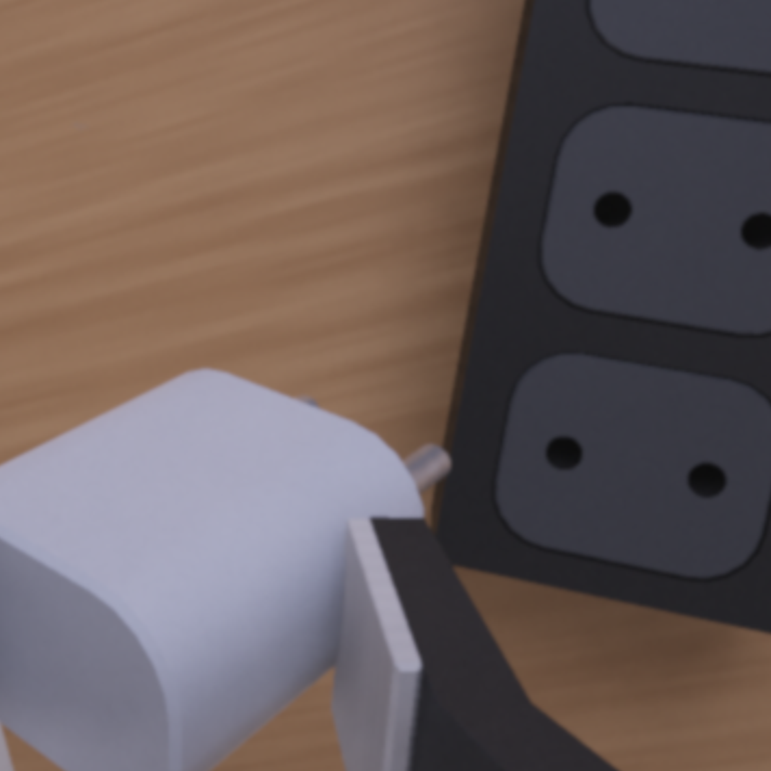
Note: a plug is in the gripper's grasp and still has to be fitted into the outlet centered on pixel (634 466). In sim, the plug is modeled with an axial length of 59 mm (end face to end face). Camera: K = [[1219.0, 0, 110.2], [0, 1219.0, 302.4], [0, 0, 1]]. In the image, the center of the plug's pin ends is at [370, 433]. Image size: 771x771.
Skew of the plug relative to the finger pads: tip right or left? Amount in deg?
43 degrees right
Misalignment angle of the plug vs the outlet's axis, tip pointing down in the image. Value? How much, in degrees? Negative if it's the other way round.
-13
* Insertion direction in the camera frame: [0.25, -0.10, 0.96]
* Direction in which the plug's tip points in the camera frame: [0.70, -0.29, 0.65]
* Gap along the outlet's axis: 25.2 mm
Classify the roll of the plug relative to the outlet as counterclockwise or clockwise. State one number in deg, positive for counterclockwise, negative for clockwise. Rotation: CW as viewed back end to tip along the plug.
0
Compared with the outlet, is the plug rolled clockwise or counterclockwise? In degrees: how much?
0 degrees
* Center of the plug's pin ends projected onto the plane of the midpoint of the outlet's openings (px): [378, 398]
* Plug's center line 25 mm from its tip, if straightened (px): [359, 481]
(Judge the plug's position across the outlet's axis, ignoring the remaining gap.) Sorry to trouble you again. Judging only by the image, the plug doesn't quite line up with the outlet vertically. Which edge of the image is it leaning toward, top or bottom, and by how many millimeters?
Top, 8.1 mm
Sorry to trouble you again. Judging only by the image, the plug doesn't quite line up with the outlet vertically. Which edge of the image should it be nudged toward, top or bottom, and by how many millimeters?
Bottom, 8.1 mm
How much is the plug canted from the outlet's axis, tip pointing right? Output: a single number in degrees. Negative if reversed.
30
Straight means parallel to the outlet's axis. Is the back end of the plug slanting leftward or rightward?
It slants leftward.
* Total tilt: 33 degrees
